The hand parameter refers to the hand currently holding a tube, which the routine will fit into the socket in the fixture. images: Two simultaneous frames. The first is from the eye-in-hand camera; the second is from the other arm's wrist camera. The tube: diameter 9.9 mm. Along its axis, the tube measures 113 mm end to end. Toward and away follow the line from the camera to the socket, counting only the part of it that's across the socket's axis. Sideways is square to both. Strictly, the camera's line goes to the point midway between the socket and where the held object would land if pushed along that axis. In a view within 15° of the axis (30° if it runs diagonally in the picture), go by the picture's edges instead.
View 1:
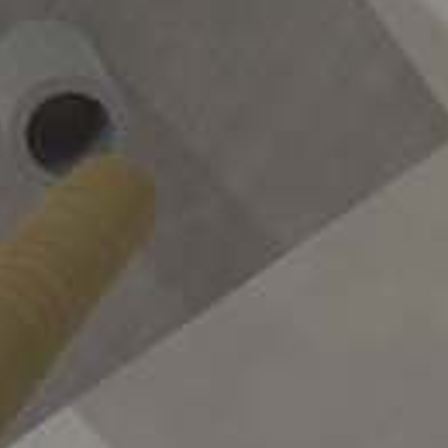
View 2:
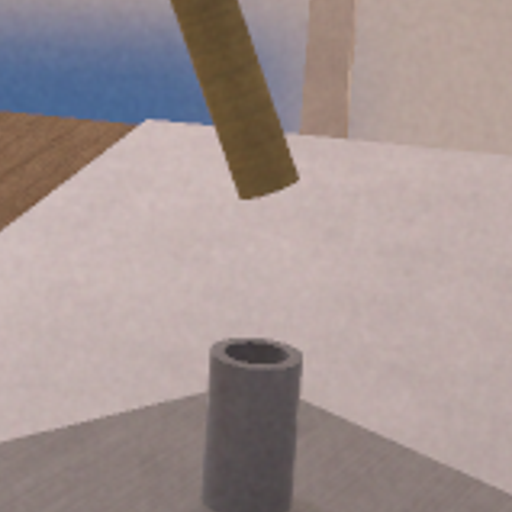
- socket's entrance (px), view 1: (70, 134)
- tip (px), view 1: (110, 202)
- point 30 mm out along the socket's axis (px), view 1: (112, 231)
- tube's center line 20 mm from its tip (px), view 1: (61, 260)
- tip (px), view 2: (269, 188)
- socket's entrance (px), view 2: (256, 353)
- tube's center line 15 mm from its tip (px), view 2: (238, 98)
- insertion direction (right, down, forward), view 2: [-0.05, 0.98, 0.18]
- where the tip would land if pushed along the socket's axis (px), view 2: (257, 349)
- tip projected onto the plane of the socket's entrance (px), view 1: (73, 120)
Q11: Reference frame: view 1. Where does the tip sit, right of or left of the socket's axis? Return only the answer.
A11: right
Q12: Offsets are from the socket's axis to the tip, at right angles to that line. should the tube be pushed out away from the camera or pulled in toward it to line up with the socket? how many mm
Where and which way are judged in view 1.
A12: pushed out away from the camera, 1.4 mm
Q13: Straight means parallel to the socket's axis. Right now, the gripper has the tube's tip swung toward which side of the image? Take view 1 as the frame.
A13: Right
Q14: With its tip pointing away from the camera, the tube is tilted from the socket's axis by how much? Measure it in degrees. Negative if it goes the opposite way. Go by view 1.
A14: +13.6
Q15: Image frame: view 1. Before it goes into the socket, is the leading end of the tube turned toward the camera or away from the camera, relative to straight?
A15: away
